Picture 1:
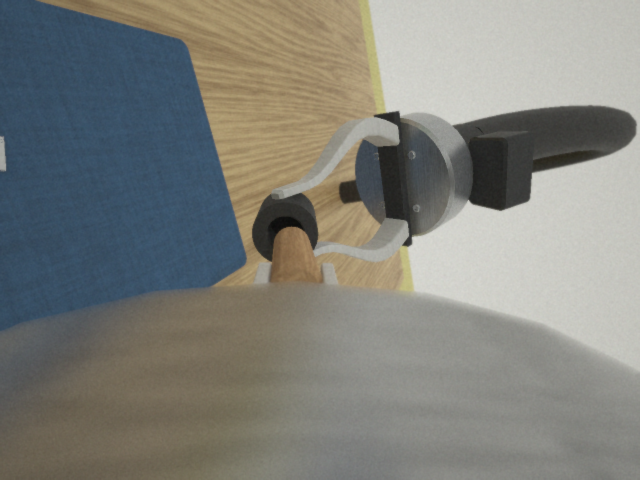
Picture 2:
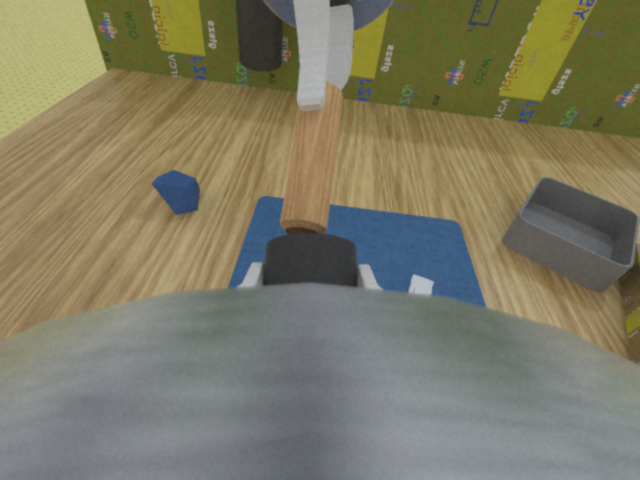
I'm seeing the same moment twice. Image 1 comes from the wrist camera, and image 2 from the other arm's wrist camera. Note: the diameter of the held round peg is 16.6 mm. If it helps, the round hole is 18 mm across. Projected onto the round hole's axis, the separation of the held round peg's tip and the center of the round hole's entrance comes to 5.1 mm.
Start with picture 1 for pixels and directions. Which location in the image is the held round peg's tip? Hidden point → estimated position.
(291, 243)
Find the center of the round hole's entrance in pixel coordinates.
(285, 234)
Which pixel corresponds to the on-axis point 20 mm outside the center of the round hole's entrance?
(283, 249)
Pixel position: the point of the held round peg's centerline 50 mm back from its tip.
(296, 278)
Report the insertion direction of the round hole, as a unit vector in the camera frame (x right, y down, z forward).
[-0.06, -0.34, 0.94]
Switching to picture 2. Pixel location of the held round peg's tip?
(302, 233)
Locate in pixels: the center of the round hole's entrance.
(311, 249)
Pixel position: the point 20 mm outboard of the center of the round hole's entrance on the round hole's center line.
(312, 198)
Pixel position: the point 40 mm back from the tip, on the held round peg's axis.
(316, 134)
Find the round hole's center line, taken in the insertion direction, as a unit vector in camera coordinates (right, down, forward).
[-0.01, 0.94, -0.34]
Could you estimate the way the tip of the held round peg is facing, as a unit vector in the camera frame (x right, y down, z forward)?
[-0.12, 0.95, -0.28]
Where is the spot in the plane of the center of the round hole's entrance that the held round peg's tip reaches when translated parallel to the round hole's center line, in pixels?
(302, 246)
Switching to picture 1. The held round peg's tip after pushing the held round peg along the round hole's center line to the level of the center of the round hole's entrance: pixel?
(291, 239)
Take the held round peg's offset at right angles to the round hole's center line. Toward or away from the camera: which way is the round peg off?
Away from the camera
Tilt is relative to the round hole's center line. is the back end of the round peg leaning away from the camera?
no
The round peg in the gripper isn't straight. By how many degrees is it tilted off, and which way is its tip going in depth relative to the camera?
7°, tip away from the camera
